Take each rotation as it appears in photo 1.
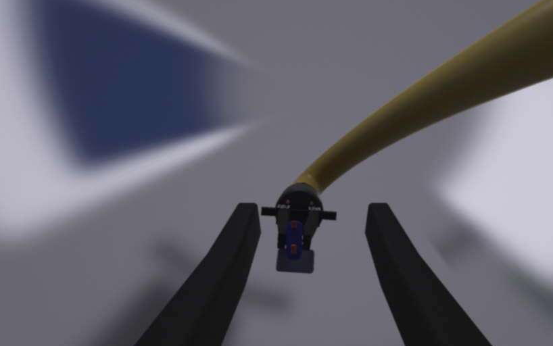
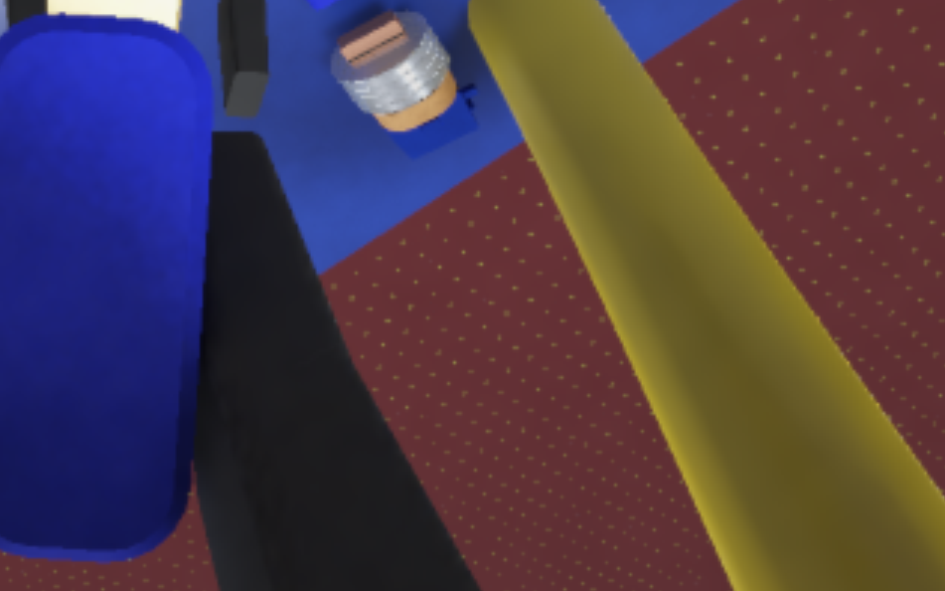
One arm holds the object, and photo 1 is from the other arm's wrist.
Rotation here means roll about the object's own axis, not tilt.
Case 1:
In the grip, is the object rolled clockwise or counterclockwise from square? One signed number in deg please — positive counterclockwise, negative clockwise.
3.4

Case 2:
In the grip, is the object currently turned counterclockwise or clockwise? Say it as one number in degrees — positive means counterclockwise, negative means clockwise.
3.4
